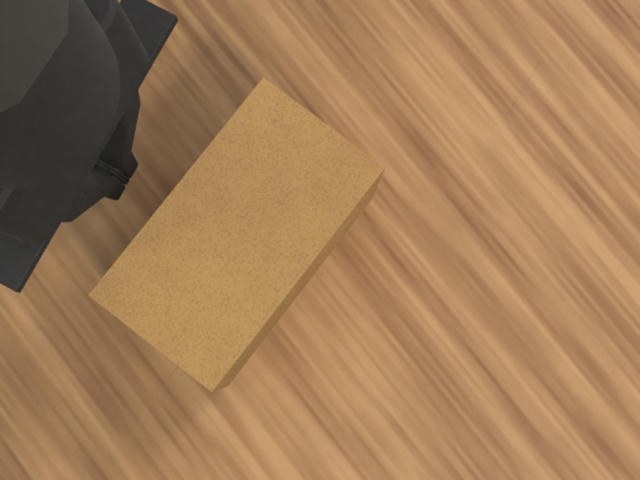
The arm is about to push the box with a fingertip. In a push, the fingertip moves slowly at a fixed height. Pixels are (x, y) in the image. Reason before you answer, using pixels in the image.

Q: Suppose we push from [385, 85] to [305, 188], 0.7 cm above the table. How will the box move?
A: Center of mass: [244, 241]
Looking along the push, its line passes 0.4 cm left of the center of mass.
That leaves almost no lever to turn it.
Answer: It slides along with almost no turn.
